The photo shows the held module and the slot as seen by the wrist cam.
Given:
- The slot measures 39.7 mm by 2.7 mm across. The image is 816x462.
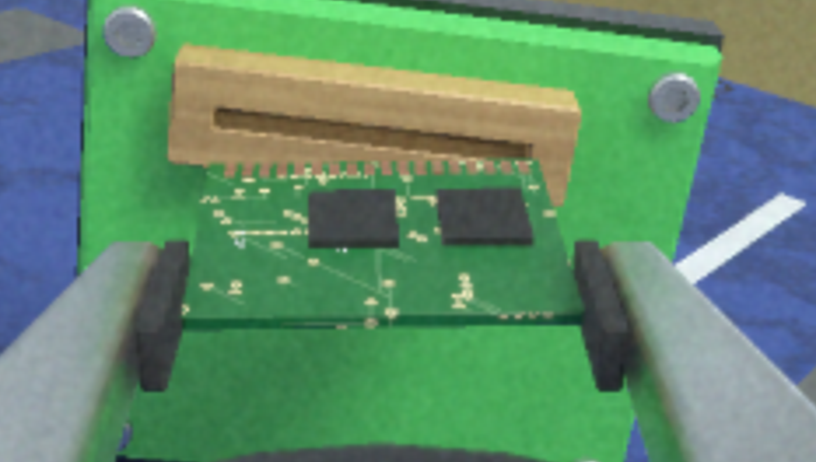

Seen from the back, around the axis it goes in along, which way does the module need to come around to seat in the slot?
Clockwise
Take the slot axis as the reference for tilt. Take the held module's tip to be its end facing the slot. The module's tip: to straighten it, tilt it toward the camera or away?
Away, by 2.6°.
